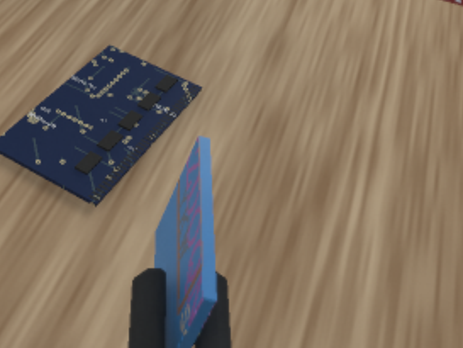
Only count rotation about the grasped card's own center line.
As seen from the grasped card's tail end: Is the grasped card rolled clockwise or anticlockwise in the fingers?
clockwise
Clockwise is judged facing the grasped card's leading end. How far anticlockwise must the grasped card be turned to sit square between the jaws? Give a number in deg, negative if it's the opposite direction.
-18.4
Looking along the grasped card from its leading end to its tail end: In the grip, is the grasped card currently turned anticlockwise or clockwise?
anticlockwise
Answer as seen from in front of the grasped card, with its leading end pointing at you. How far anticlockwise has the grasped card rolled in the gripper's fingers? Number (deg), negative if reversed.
18.4
